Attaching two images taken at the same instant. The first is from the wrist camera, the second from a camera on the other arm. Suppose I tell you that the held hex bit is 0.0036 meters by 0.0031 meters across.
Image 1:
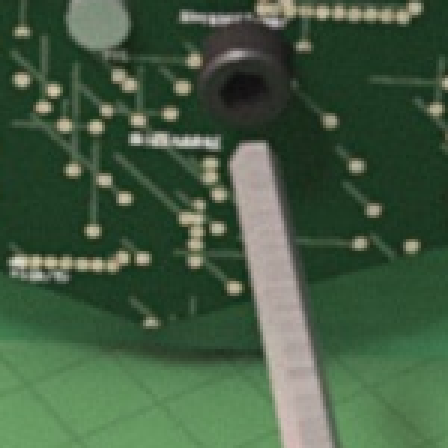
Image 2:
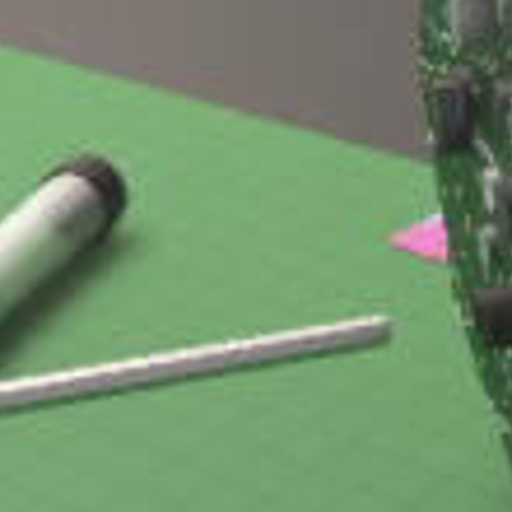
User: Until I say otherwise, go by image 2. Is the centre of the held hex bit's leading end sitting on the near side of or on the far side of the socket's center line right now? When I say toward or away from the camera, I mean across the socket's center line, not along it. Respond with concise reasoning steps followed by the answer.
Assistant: Image 2: leading end at (386, 330), socket at (479, 321)
Image 1: leading end at (253, 159), socket at (245, 92)
Let g be the gap along the axis, d the offset away from image 2's camera, and s the offset downward in image 2
s ≈ -0.8 mm
In image 2 it looks 10.8 mm out along the axis: 0.98 g + 0.2 d = 10.8
In image 1 it looks 0.8 mm across the axis (right is positive): -0.89 d + 0.45 s = 0.8
Solving: g = 11.3 mm, d = -1.3 mm
Answer: Near side
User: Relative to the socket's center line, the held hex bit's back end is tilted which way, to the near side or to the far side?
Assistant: Near side
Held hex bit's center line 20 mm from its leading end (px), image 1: (285, 315)
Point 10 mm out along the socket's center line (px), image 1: (242, 164)
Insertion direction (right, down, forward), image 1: [-0.03, -0.45, 0.89]
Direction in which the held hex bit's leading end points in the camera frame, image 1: [-0.16, -0.41, 0.90]
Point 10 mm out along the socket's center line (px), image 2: (396, 336)
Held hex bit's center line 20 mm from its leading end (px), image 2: (221, 360)
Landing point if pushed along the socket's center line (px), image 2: (480, 314)
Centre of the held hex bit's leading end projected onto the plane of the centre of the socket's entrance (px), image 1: (256, 79)
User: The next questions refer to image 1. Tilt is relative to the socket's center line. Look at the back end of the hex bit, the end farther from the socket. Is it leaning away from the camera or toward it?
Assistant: Toward it
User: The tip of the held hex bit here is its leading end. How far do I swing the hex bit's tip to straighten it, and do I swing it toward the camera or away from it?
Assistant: 3°, toward the camera
